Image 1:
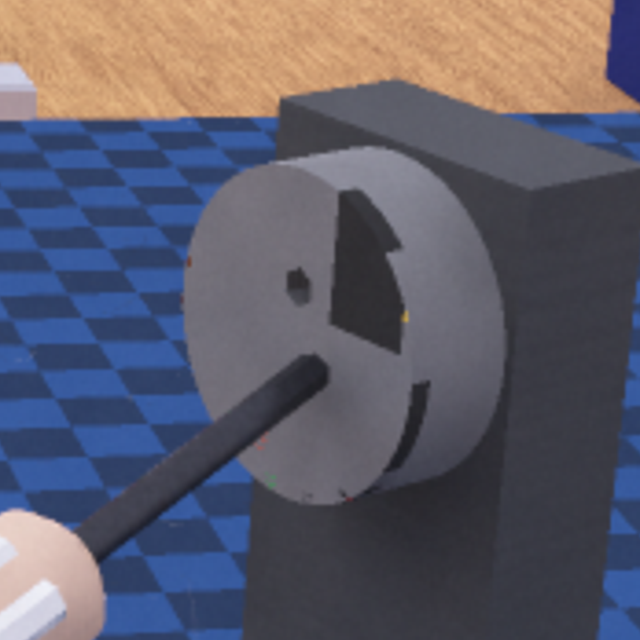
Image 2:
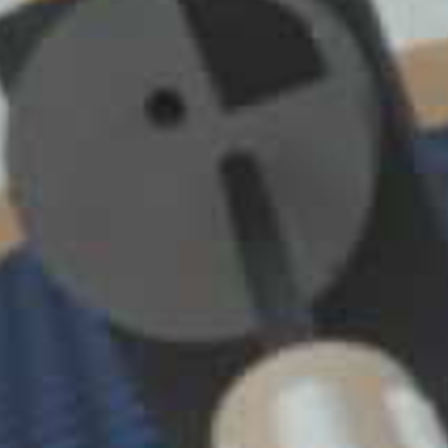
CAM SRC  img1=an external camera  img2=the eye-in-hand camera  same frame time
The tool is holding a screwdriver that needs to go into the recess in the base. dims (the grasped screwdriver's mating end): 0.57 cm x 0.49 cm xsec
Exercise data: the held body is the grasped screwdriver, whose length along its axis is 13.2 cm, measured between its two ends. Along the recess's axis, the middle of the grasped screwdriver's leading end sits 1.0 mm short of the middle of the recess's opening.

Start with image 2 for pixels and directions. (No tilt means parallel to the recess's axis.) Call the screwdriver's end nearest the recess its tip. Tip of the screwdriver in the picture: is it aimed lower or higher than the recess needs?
higher
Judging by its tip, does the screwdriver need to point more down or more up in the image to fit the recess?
down
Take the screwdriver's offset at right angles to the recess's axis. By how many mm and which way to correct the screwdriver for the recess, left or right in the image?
9.1 mm left
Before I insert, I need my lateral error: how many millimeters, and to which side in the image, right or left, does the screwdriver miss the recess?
9.1 mm, right
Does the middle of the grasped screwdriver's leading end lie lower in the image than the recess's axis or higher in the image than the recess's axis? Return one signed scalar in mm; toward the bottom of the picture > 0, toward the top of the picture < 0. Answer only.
+7.5
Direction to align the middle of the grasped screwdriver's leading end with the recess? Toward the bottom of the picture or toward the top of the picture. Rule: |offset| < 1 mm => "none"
up
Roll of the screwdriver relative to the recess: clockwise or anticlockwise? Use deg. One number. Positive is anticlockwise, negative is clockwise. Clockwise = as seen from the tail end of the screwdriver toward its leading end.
-12
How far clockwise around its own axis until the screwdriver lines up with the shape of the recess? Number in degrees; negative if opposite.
-12
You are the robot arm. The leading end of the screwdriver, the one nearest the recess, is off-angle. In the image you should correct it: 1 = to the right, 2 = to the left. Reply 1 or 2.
1
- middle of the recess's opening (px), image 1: (298, 287)
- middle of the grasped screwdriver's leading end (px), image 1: (317, 368)
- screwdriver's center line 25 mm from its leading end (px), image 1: (204, 455)
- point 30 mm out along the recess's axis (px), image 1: (131, 322)
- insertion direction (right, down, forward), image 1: [0.78, -0.17, 0.60]
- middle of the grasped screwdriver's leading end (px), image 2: (237, 166)
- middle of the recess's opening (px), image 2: (165, 109)
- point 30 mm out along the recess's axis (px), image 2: (112, 171)
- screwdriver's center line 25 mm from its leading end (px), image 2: (266, 263)
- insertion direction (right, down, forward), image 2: [-0.05, -0.31, 0.95]
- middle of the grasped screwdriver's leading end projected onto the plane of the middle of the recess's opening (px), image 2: (238, 164)
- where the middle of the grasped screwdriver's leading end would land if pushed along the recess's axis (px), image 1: (322, 366)
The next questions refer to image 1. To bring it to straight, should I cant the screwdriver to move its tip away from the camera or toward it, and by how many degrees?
Tip toward the camera, 3°
